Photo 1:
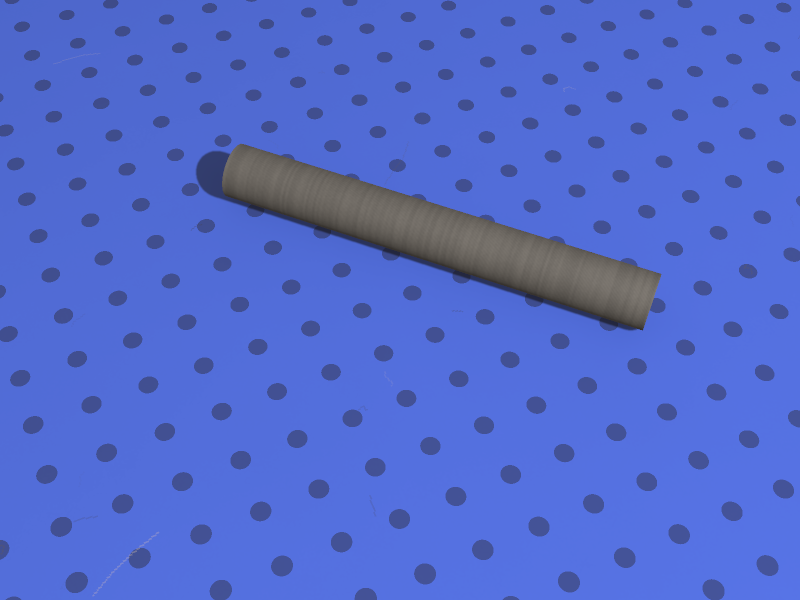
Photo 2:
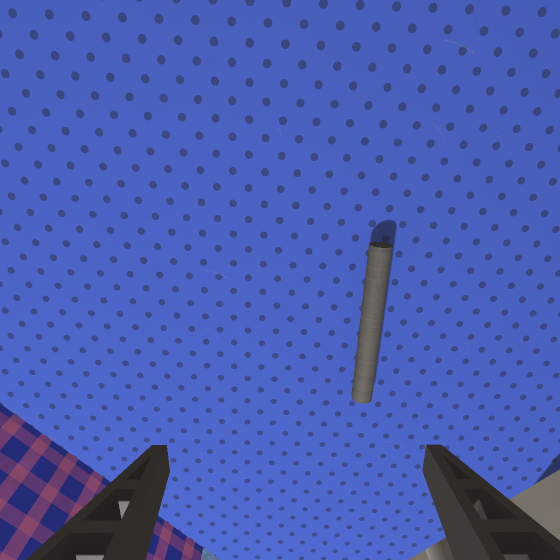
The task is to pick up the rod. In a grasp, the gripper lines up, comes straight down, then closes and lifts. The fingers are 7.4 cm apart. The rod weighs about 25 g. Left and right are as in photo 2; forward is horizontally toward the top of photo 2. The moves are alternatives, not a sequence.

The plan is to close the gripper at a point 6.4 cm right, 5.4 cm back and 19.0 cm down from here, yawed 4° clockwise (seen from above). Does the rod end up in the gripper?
Yes

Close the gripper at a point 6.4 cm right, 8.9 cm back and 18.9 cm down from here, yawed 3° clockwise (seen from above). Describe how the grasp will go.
It's held firmly, and lifts cleanly.

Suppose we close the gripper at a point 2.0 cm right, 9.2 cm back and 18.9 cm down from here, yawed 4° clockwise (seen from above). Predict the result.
A finger hits the rod on the way in.

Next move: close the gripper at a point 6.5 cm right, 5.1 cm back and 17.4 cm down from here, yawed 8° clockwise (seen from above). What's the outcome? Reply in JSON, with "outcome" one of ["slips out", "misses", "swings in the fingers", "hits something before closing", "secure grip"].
{"outcome": "misses"}

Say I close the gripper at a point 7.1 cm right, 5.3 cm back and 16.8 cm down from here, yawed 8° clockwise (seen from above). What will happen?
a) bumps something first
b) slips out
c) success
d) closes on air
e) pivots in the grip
d

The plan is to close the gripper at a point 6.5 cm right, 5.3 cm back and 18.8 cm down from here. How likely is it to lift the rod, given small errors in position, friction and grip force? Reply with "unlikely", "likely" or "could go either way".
likely

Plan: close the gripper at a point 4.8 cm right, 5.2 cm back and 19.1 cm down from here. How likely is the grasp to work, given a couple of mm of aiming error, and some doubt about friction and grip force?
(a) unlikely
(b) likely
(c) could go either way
b

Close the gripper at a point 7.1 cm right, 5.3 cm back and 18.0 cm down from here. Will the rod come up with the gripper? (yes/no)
no
